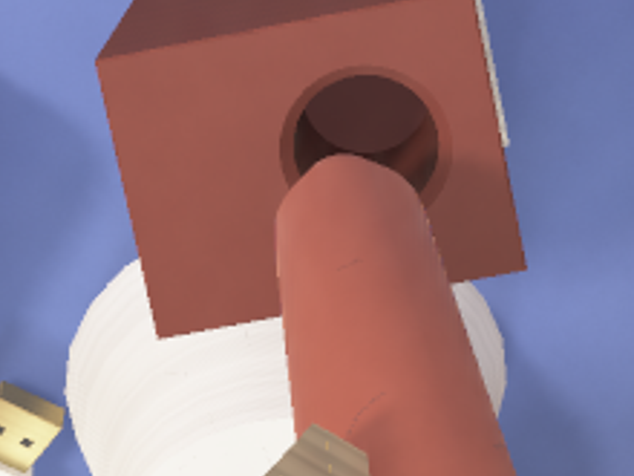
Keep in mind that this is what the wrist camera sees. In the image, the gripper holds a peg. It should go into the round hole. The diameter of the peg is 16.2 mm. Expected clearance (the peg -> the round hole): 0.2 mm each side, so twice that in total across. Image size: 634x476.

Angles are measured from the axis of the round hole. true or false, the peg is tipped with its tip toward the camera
true
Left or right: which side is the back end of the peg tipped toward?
Right
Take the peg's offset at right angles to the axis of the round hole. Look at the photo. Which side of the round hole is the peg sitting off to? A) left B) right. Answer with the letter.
A
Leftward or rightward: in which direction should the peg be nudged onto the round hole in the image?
Rightward
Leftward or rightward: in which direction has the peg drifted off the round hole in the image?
Leftward
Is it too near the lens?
No
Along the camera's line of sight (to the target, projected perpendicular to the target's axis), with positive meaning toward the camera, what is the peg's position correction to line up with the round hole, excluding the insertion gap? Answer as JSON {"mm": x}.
{"mm": 3.6}
